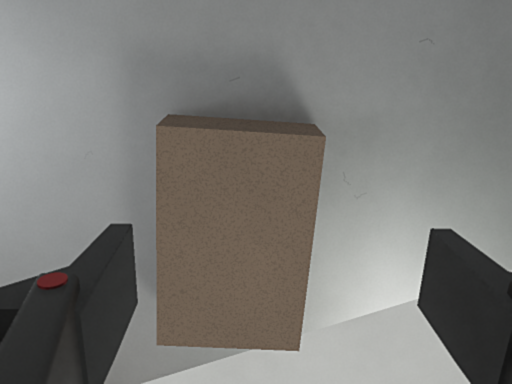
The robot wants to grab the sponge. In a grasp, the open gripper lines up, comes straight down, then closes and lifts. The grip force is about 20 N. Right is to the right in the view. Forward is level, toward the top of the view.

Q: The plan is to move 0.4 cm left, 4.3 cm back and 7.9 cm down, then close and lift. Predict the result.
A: A finger hits the sponge on the way in.
